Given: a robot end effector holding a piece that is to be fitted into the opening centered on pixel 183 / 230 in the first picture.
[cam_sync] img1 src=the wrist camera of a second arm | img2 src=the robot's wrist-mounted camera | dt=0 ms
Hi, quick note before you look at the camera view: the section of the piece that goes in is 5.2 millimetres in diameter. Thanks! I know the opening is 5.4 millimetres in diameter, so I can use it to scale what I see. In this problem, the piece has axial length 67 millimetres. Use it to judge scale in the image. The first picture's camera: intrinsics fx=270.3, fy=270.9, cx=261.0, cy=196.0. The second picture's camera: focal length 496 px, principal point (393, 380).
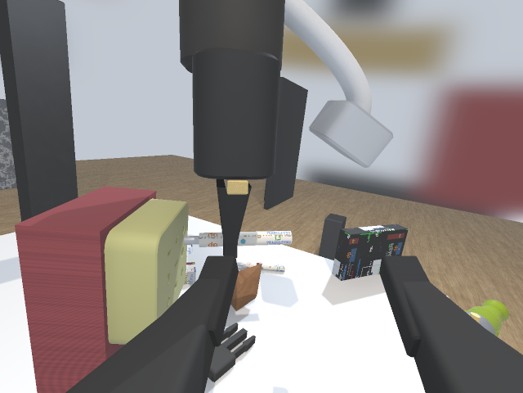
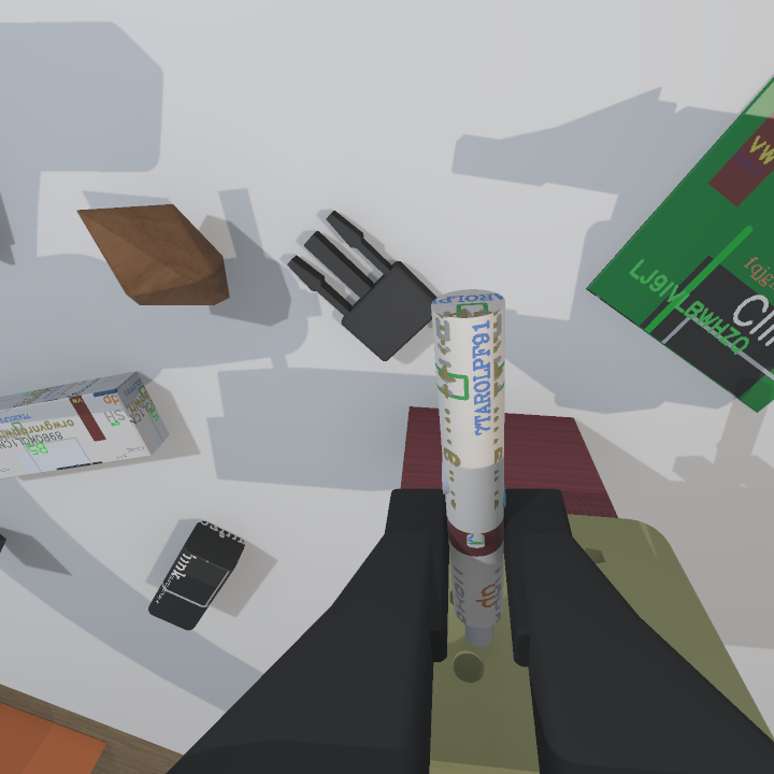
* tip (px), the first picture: (184, 240)
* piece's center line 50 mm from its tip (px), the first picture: (264, 238)
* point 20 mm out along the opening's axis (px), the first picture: (216, 233)
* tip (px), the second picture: (479, 634)
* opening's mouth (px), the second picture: (468, 666)
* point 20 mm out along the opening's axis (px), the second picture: (480, 590)
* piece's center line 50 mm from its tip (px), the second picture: (471, 418)
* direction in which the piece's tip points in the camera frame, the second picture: [0.11, 0.85, 0.51]
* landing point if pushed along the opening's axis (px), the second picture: (478, 639)
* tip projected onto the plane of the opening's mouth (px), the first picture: (182, 240)
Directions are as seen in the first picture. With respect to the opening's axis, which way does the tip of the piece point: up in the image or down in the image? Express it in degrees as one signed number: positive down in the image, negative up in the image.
6
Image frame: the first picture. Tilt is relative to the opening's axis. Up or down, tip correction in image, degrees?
Up 6°
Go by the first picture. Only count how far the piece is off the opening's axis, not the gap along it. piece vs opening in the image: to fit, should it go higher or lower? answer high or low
high
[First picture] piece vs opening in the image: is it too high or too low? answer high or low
low
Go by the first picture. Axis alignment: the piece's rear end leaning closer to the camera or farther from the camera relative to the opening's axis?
farther
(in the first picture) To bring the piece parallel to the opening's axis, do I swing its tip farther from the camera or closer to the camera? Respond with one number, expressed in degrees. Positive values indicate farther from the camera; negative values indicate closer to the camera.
6
